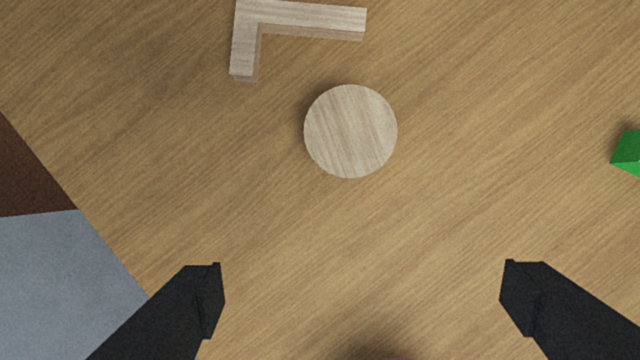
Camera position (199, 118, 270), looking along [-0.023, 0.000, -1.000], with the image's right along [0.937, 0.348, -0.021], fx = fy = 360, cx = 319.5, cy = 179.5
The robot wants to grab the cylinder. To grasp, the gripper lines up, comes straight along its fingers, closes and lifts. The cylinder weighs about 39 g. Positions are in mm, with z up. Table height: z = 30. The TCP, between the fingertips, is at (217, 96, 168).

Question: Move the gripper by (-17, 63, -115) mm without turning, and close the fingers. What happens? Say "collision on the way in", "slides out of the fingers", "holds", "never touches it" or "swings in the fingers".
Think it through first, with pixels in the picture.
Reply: Open fingertips: (288, 121) and (417, 118)
Their height above the table: 23 mm
Way in: clear.
The fingers overlap it by 8 mm from their tips.
Width at the pads: 54 mm
Once gripped, the pads press on it head-on.
Weight: about 39 g
Center of mass: (349, 134)
The pads can hold that.
Answer: holds

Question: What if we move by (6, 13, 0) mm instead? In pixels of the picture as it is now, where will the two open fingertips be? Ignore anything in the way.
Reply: (259, 245) and (537, 242)

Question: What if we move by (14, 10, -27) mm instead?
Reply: (290, 248) and (510, 245)
